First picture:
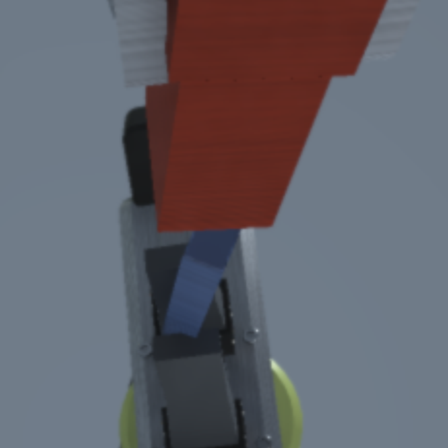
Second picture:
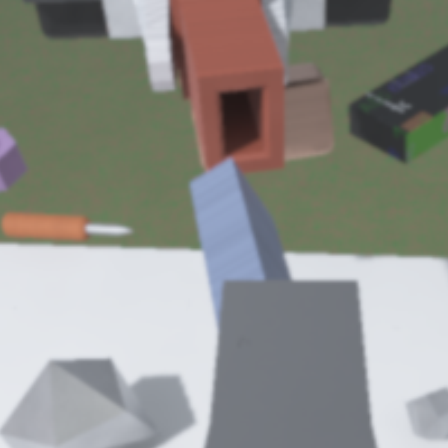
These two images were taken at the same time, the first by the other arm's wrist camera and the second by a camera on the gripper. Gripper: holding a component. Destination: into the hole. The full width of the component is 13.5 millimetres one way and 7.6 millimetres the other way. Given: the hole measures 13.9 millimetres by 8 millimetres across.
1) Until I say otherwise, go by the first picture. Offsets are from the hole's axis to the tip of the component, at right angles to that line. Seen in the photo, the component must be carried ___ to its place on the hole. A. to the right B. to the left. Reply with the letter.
B
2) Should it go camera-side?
Yes.
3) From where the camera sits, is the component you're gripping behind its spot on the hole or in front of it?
Behind
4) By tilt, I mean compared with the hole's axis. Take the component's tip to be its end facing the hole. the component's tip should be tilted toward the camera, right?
no
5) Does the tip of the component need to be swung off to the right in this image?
No.
